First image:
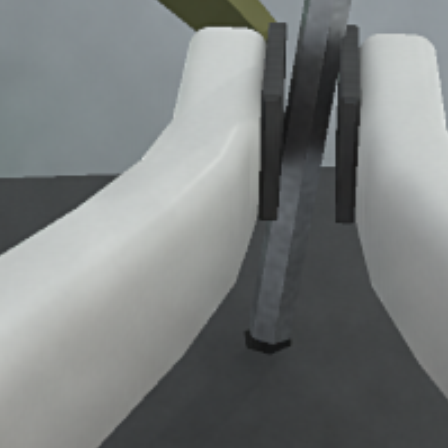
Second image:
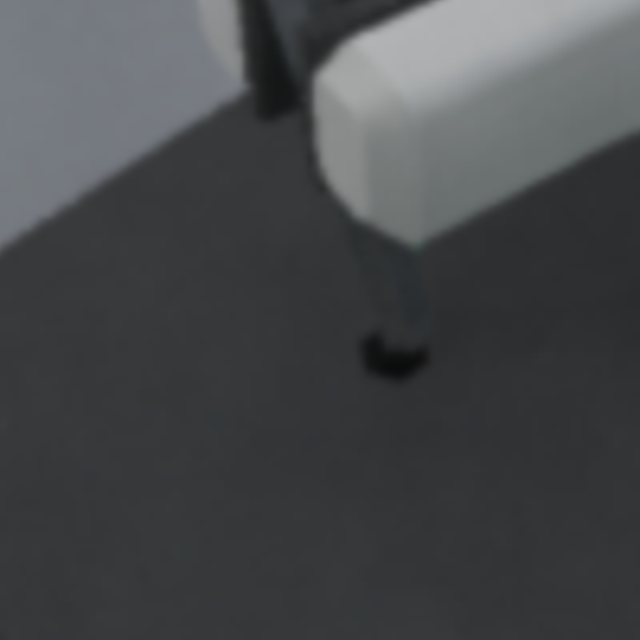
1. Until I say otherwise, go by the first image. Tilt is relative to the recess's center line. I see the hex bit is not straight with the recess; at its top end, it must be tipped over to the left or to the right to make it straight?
It must be tipped to the left.
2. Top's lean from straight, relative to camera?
7.1° away from the camera.
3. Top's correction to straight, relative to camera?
7.1° toward the camera.
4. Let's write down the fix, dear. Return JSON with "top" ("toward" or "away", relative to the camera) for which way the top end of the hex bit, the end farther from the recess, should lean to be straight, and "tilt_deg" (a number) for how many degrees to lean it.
{"top": "toward", "tilt_deg": 7.1}
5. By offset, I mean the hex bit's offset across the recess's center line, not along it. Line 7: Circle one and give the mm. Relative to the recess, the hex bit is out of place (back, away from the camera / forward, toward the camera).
Forward, toward the camera, 1 mm
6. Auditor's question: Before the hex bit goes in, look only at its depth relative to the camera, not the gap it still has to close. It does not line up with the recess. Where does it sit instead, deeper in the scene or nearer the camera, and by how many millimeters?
Nearer the camera, 1 mm
